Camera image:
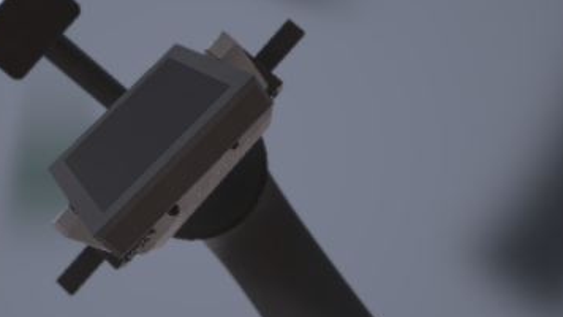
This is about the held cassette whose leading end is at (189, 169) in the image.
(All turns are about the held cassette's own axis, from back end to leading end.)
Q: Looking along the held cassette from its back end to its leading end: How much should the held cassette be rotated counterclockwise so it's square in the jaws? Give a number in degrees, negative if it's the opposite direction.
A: -6
